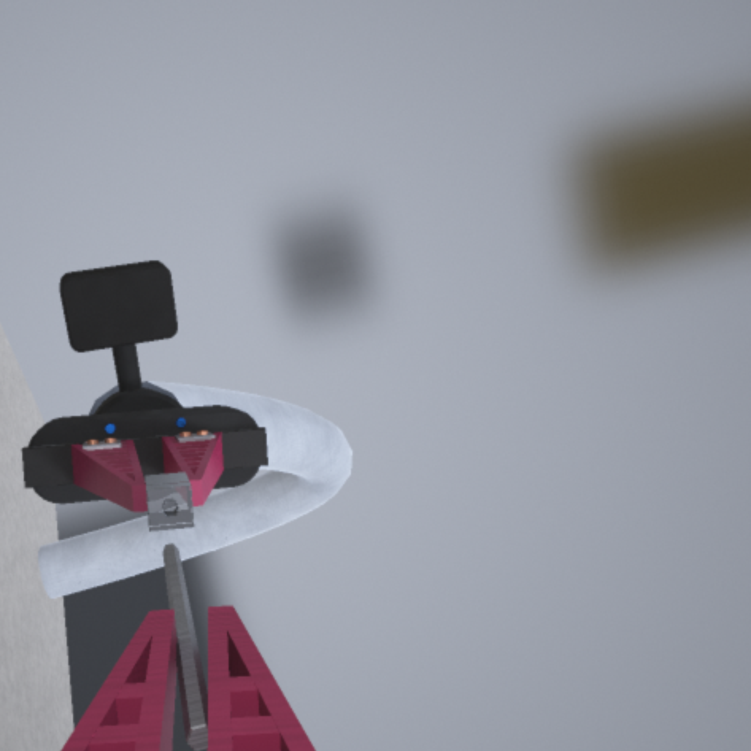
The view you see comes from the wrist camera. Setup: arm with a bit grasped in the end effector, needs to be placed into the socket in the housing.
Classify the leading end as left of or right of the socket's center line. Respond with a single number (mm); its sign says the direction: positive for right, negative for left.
-1.1
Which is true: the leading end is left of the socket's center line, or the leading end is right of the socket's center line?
Left
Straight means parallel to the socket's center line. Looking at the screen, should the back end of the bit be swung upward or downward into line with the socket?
upward
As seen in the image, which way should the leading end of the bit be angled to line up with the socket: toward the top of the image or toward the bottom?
bottom
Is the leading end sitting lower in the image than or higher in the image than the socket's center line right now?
Lower
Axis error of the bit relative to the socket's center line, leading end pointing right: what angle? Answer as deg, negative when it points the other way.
0
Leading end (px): (170,550)
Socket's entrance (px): (170,508)
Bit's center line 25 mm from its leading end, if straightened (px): (176,580)
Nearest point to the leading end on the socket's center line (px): (174,527)
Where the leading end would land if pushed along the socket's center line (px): (166,529)
